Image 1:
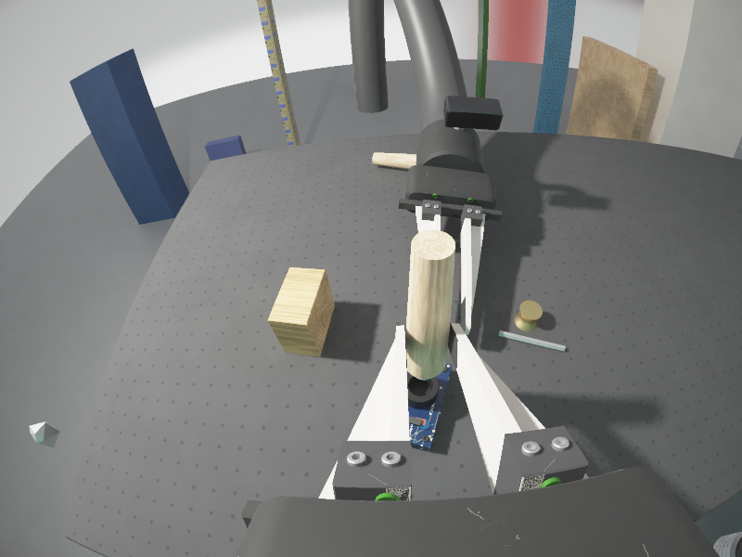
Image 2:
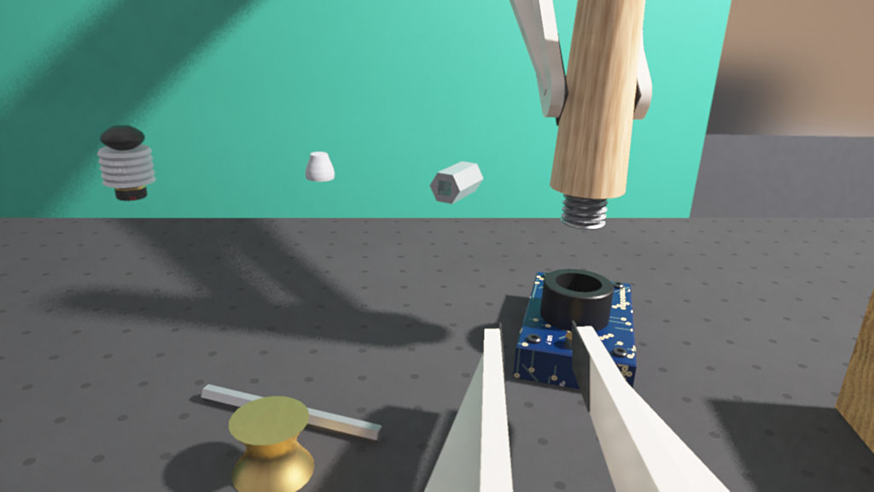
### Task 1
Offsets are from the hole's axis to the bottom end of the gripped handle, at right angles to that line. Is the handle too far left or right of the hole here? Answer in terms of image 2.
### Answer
left
